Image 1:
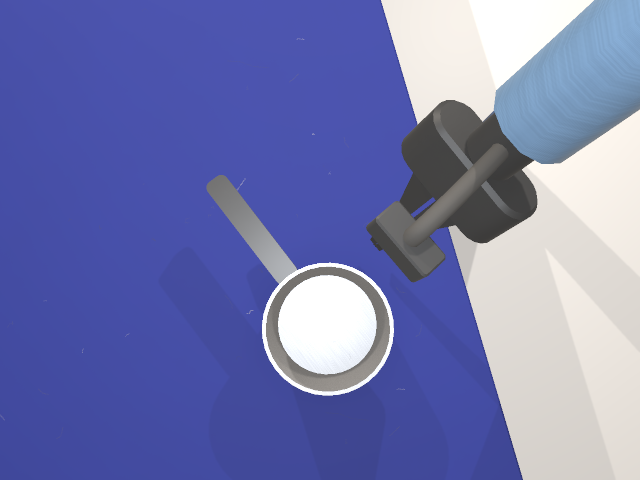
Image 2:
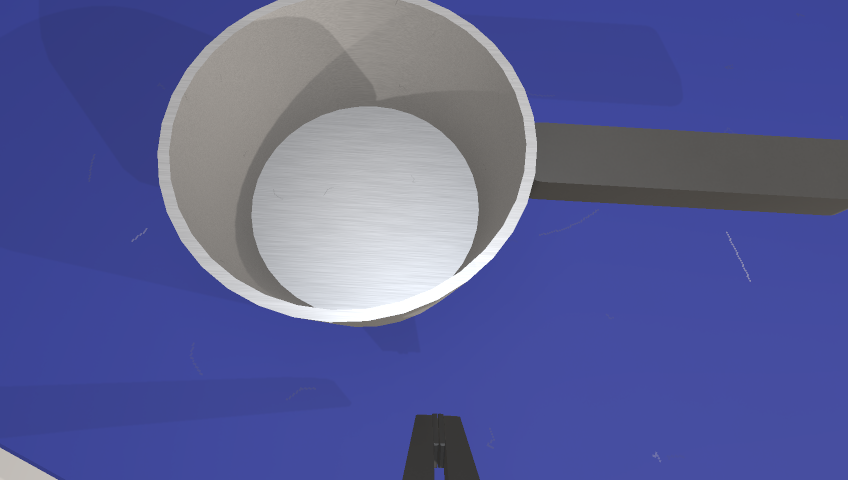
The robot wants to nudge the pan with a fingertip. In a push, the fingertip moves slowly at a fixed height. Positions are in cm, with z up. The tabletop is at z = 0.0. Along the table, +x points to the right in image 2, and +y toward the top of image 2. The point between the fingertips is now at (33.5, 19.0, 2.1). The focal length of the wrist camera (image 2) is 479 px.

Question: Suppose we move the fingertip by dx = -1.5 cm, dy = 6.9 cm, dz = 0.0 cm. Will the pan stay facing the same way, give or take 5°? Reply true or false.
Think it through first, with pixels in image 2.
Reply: The push goes from (437, 424) to (396, 235).
In image 2, it goes mostly up.
The center of mass is at (381, 184). Projected to the push's height, it's at (382, 188).
The push's line passes through the center of mass.
Pushing up, through the center of mass, slides it with almost no turn.
Answer: true

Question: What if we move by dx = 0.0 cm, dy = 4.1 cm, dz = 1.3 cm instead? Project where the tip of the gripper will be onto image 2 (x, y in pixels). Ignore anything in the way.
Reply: (438, 300)
